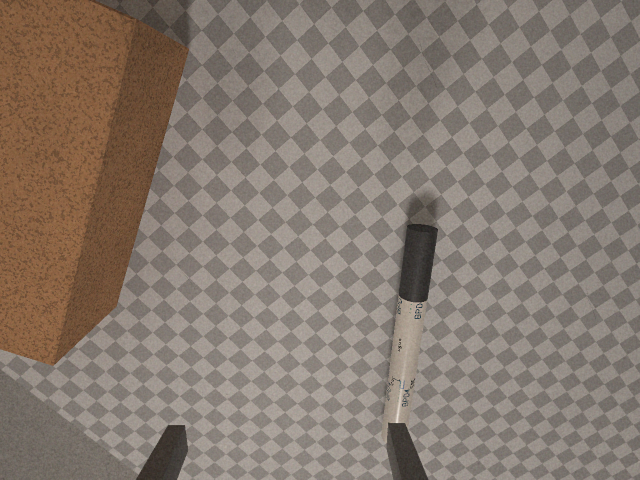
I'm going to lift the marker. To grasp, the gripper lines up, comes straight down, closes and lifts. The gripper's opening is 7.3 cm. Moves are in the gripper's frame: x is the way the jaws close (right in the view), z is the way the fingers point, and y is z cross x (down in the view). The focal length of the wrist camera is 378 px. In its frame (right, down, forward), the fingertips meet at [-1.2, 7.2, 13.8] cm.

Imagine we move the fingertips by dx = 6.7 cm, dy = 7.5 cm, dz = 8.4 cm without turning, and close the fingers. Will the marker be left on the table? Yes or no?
No
